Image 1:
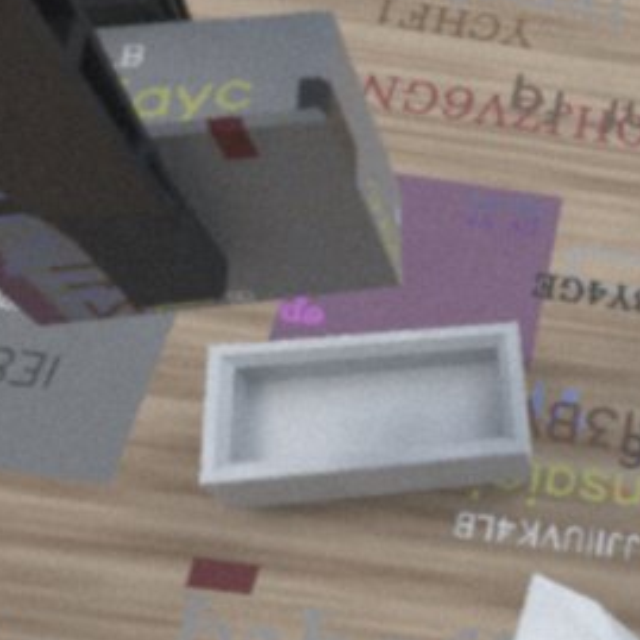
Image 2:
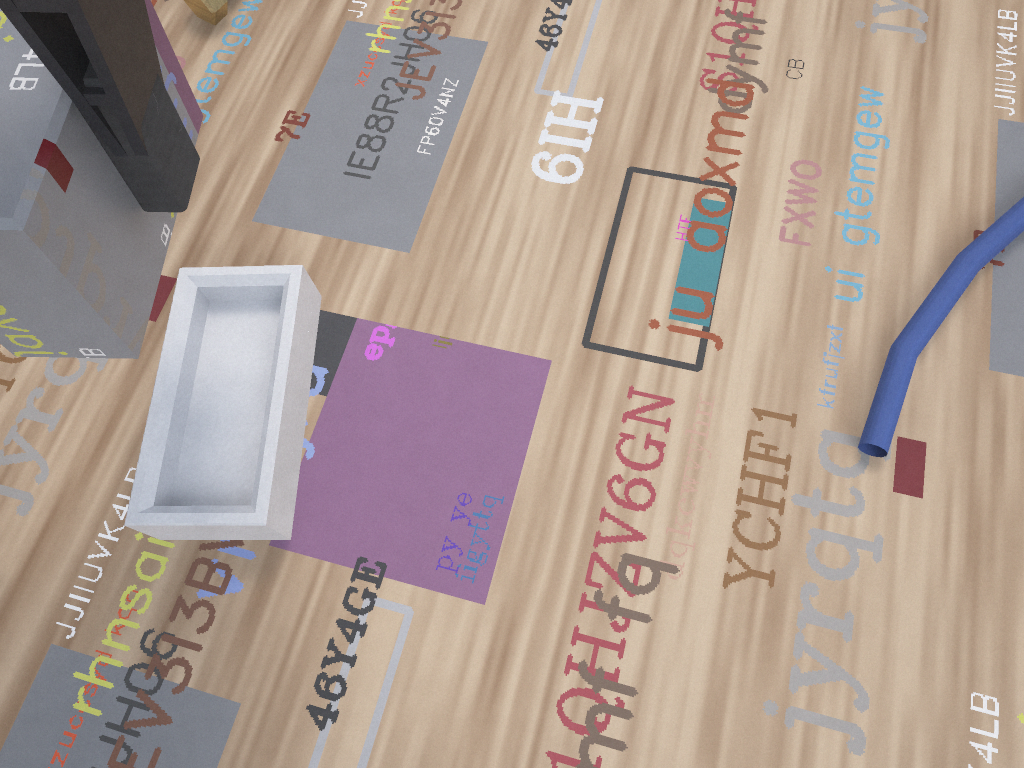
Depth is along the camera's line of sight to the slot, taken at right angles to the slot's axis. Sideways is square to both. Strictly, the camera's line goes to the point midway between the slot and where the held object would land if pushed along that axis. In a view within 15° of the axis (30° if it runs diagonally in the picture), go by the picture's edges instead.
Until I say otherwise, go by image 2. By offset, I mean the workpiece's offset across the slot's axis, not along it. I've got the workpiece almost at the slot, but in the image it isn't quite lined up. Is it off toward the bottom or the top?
top
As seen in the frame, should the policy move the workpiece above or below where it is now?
Below
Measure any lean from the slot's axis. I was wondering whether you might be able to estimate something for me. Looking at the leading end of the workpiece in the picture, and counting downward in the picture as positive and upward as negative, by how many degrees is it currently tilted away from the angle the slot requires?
+6°
